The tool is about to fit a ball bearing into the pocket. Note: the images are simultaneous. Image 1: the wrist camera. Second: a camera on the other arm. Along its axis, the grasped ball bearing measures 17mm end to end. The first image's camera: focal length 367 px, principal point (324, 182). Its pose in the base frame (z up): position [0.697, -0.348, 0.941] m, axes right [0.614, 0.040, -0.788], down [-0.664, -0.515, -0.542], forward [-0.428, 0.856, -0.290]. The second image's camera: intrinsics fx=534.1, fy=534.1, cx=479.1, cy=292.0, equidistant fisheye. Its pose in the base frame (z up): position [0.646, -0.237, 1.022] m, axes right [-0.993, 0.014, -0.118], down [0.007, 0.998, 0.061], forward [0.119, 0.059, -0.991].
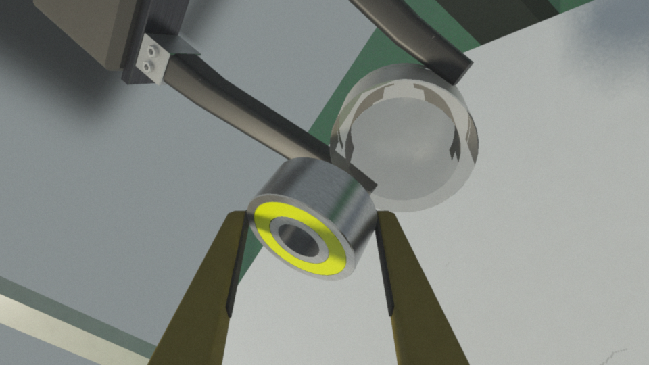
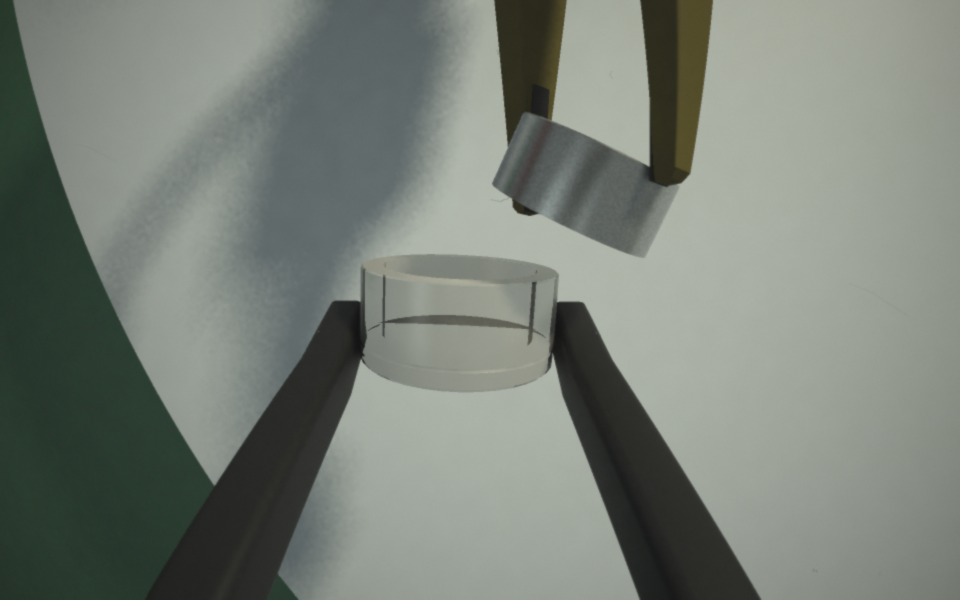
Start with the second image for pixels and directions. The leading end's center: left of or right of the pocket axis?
right
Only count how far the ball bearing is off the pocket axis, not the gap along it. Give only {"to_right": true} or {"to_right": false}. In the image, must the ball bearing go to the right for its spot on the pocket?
{"to_right": false}
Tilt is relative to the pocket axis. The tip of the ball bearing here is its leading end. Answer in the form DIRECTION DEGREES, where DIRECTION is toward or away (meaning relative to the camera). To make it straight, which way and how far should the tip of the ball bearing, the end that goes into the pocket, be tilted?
toward 5.9
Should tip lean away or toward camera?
toward
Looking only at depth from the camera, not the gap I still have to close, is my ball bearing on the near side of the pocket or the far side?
It's on the near side.
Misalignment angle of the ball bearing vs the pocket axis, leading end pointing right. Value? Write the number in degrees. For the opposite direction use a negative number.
-20.9
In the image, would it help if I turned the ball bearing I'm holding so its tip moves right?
Yes
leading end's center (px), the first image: (323, 202)
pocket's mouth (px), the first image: (400, 152)
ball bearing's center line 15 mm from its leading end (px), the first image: (302, 235)
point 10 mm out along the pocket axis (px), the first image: (400, 166)
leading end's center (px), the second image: (569, 218)
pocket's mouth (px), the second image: (460, 266)
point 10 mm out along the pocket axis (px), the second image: (462, 226)
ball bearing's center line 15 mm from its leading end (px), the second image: (598, 157)
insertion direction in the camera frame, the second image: [-0.05, 0.98, 0.19]
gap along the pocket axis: 1.42 cm
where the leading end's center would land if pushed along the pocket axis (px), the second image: (565, 280)
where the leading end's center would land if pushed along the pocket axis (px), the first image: (331, 181)
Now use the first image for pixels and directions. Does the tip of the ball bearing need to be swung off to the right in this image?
No.
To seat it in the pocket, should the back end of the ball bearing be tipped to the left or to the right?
right
